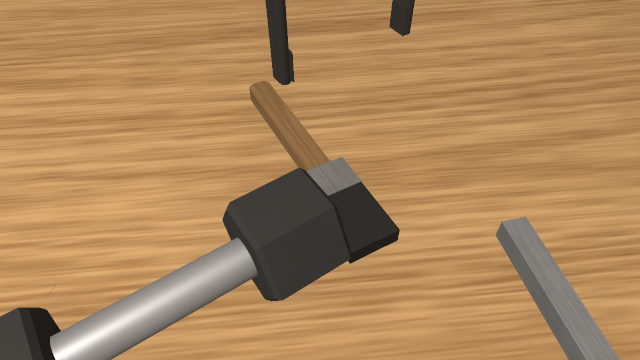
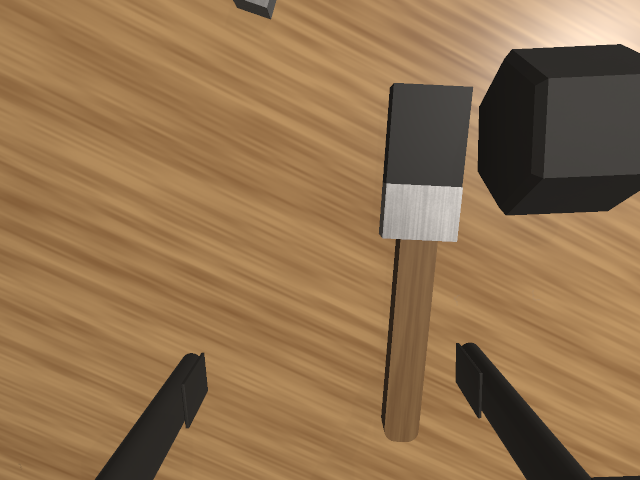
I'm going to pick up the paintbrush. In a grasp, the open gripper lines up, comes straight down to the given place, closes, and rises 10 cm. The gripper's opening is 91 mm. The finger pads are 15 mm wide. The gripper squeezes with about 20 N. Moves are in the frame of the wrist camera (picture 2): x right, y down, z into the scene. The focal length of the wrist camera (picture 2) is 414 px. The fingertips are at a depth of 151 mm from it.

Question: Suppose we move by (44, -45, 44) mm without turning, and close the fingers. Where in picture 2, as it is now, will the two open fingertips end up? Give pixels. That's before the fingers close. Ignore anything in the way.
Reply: (325, 247) and (519, 239)

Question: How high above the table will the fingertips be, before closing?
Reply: 17 mm

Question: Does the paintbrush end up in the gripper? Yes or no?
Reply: No
